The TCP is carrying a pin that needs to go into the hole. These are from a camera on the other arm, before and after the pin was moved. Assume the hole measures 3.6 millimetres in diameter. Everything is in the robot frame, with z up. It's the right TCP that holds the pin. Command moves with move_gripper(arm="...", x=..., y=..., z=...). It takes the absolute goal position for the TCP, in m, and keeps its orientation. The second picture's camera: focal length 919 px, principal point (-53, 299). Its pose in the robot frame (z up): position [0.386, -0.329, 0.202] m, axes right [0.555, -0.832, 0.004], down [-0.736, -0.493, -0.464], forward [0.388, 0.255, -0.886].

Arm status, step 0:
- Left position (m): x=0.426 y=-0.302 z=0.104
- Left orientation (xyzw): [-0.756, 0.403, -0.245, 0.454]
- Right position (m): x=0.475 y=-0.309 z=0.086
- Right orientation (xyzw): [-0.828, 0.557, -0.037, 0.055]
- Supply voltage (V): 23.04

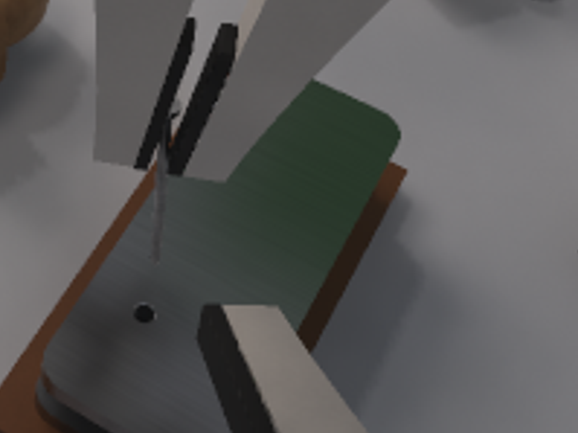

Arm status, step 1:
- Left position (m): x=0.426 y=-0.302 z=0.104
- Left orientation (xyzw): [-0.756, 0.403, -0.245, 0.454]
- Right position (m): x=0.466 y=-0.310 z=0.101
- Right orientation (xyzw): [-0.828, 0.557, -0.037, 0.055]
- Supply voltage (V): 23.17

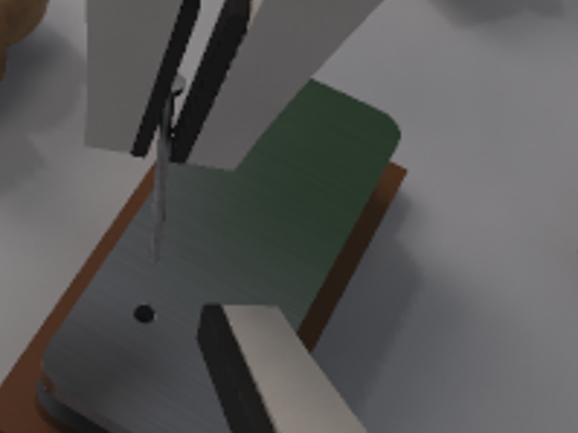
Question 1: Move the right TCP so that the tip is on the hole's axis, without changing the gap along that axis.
move_gripper(arm="right", x=0.467, y=-0.311, z=0.101)
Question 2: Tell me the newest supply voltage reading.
23.17 V
